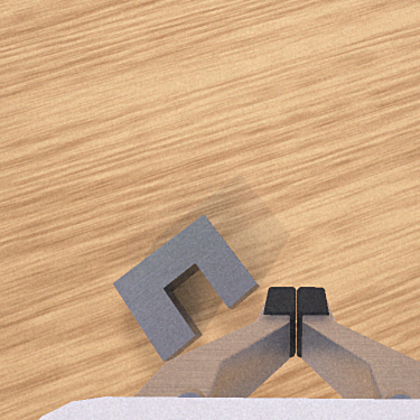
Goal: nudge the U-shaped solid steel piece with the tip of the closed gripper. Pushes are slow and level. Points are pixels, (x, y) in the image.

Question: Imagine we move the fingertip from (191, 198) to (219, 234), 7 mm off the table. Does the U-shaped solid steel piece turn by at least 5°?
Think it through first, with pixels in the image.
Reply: In the image, it goes mostly down.
The center of mass is at (186, 281).
The push's line passes right of the center of mass.
Pushing down, right of the center of mass, turns it clockwise.
Answer: Yes
